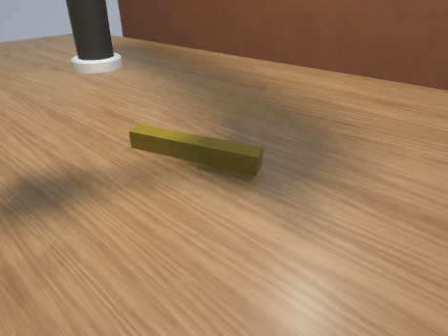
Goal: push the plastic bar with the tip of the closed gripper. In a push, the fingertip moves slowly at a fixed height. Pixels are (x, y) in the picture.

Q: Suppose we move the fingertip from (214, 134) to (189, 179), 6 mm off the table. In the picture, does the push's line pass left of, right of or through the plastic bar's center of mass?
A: Right of it

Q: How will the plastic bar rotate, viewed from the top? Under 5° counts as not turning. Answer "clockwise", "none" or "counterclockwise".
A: clockwise
